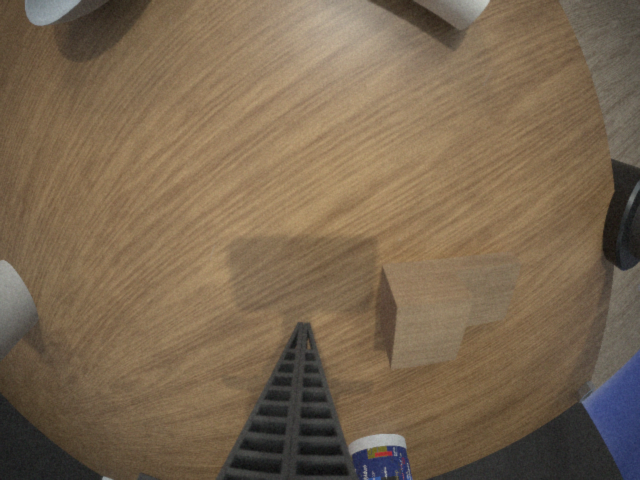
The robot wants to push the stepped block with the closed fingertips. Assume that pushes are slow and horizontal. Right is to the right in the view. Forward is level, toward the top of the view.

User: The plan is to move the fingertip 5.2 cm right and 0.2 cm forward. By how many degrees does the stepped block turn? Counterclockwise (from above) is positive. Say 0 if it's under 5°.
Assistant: 0

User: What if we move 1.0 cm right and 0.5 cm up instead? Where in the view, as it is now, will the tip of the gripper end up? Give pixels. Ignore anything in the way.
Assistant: (323, 333)

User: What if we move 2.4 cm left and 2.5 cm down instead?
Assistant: (266, 295)
